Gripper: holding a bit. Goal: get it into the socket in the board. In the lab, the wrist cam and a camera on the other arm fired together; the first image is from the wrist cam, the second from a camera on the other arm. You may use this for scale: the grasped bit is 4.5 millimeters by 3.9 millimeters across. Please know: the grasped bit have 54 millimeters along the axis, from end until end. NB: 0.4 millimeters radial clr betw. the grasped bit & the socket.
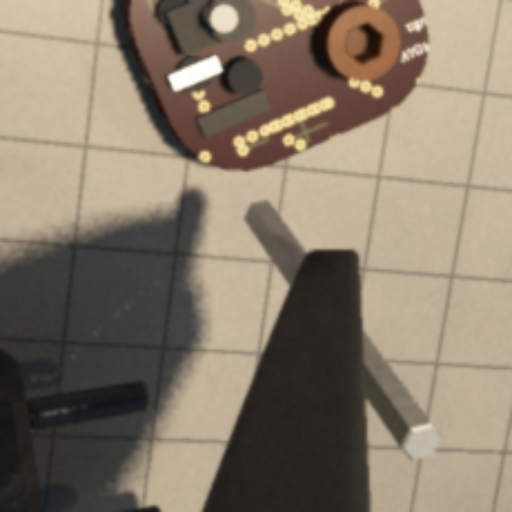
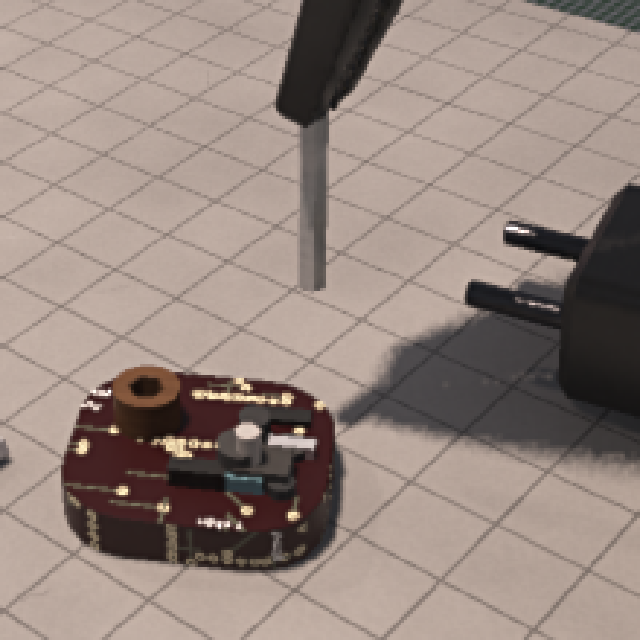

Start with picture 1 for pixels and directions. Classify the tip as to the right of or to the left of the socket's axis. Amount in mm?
Left, 18 mm
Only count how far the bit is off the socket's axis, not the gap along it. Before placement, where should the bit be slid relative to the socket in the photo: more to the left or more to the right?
It should be slid more to the right.
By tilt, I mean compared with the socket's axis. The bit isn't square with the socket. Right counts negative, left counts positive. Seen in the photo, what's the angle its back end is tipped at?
-4°
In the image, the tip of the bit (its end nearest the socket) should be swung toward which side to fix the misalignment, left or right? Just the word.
right
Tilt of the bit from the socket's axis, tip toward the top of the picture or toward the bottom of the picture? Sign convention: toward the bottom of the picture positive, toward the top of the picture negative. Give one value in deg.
-11
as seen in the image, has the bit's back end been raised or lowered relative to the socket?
it's been lowered.
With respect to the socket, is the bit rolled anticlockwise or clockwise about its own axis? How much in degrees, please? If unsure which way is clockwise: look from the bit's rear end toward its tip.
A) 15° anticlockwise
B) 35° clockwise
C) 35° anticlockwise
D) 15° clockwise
D
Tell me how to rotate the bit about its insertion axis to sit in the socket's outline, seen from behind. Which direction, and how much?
Counterclockwise, 15 degrees
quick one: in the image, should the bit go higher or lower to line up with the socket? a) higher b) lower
a
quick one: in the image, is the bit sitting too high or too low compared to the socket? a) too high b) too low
b
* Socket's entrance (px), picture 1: [364, 43]
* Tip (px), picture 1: [259, 214]
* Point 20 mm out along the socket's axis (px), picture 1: [410, 66]
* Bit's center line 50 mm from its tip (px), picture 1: [406, 421]
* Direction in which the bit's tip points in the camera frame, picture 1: [-0.39, -0.46, 0.80]
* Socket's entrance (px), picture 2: [146, 386]
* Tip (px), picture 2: [311, 286]
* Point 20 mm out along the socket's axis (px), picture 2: [139, 275]
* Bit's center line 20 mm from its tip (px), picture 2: [312, 159]
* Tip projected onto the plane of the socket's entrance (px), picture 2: [311, 349]
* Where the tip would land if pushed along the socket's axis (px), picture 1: [241, 194]
